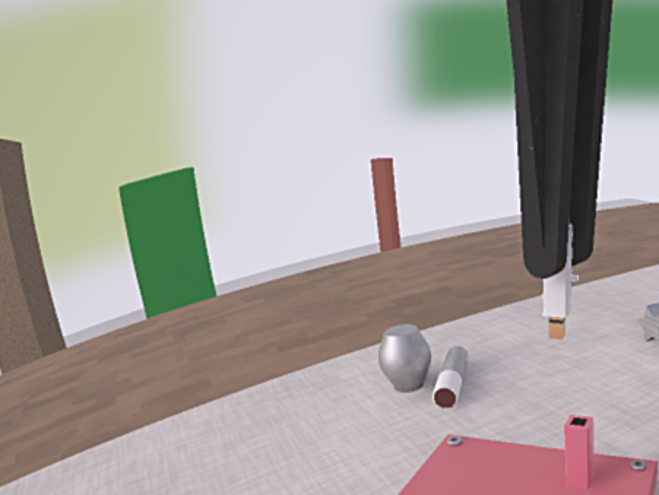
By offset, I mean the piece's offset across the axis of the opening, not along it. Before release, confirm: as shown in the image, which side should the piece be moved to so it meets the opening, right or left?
Right

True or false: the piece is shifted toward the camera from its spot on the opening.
False

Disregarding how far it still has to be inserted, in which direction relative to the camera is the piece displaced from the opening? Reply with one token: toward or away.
away
